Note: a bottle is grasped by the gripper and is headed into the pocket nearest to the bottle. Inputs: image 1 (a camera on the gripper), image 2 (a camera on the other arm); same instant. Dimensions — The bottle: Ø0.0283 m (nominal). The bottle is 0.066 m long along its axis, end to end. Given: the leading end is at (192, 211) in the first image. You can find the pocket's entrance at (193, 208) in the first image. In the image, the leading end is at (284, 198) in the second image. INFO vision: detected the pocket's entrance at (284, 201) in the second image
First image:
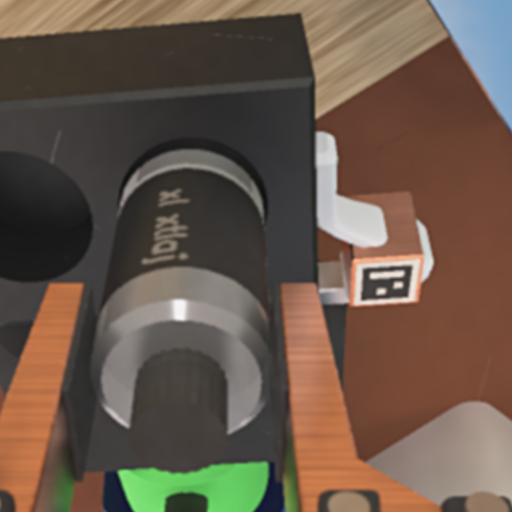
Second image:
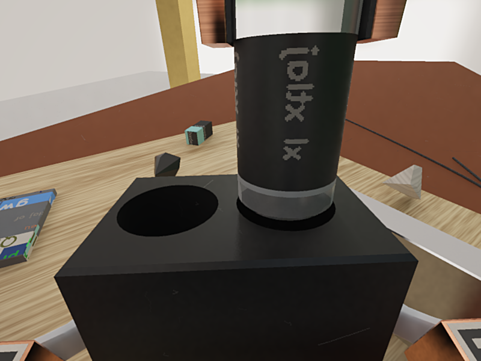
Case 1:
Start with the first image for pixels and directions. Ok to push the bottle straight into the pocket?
Yes. It's lined up and straight, so guide it straight in.
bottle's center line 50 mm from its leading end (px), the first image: (182, 367)
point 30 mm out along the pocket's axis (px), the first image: (188, 291)
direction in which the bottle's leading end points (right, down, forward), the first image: [0.00, -0.63, 0.78]
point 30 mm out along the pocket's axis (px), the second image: (290, 102)
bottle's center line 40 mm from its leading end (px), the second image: (292, 54)
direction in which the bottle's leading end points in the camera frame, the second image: [0.02, 0.91, 0.42]
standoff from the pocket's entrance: 1.3 mm
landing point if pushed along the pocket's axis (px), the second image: (283, 201)
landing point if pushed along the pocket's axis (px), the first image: (192, 207)
